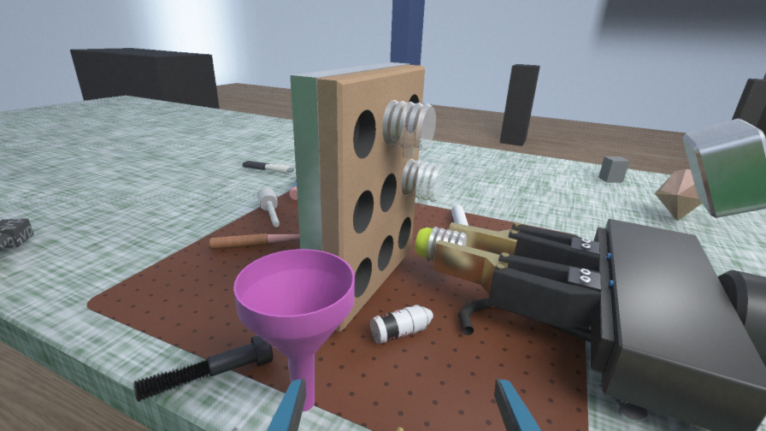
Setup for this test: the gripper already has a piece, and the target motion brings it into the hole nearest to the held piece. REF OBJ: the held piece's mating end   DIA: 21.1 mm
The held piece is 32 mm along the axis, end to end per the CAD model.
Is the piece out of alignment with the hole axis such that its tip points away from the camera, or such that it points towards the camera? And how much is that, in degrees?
towards, 2°
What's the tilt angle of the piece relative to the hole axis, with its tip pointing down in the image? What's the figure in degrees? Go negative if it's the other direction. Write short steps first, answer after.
Tip at (418, 240)
10 mm back along its center line: (432, 243)
If it were straight, that would be at (432, 244)
The difference has a component of 0.2 px up in the image
At about 1.42 px/mm, that's 0.2 / 1.42 = 0.1 mm
Its rear end leans asin(0.1 / 10) = 1° that way, so its tip points down in the image
Answer: 1
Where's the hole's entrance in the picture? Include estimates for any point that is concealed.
(404, 233)
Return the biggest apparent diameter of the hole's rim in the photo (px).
33 px
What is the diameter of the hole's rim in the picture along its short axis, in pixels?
11 px
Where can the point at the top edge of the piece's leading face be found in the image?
(421, 229)
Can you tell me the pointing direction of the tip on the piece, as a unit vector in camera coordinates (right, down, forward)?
[-0.92, -0.20, 0.34]
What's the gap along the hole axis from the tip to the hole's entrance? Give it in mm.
10.2 mm
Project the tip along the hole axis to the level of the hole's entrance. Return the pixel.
(405, 237)
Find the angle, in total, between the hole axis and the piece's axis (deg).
2°
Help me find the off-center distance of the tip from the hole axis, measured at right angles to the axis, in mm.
5.0 mm
